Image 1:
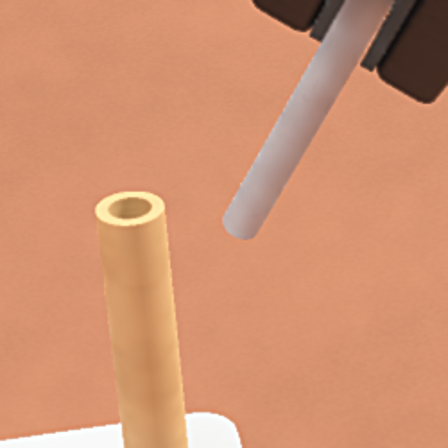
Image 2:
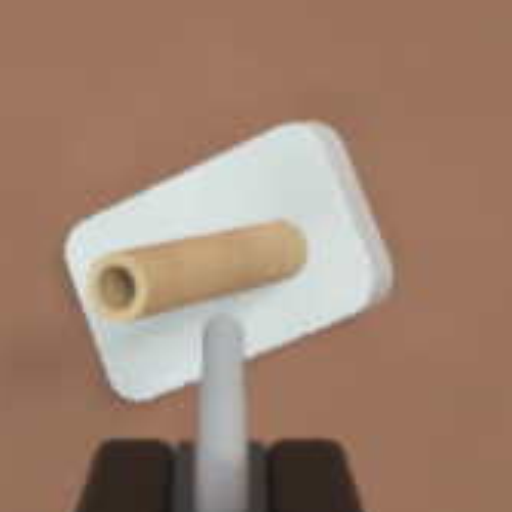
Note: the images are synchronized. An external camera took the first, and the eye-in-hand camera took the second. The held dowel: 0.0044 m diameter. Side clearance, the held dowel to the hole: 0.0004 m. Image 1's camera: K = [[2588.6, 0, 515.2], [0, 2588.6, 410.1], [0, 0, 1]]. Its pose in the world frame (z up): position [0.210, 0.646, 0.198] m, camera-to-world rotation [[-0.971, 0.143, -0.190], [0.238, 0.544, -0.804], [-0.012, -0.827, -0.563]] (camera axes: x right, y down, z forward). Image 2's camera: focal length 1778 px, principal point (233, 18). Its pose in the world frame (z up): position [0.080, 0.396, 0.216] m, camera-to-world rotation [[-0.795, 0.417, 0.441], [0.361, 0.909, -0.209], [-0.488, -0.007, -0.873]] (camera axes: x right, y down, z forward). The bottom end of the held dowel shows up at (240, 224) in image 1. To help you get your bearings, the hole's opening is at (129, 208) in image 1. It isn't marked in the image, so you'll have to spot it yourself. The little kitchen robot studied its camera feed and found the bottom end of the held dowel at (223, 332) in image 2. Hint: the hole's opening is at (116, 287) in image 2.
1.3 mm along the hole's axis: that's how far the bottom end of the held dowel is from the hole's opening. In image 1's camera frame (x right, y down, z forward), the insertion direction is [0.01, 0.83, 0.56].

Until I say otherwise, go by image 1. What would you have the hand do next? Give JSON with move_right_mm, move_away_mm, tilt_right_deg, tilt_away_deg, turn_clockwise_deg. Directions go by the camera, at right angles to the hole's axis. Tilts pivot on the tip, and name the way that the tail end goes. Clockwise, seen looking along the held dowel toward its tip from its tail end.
{"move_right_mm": -12.6, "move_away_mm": 8.3, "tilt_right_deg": -22, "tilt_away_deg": 24, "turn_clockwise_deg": 0}

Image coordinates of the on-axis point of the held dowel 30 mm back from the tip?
(334, 61)

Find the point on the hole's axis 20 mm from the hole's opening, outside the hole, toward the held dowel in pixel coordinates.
(113, 54)

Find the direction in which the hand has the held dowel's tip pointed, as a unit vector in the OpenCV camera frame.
[-0.41, 0.53, 0.74]

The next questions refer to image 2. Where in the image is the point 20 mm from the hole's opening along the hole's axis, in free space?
(10, 312)

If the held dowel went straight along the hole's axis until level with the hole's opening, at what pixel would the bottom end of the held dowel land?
(229, 330)

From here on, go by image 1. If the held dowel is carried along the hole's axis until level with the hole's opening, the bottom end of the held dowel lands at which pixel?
(241, 234)

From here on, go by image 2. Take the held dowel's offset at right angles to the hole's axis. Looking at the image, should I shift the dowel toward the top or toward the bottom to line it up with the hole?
Shift it toward the top of the image.

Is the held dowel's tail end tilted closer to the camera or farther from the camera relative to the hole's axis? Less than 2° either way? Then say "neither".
closer

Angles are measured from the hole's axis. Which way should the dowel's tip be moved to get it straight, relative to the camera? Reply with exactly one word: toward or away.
toward
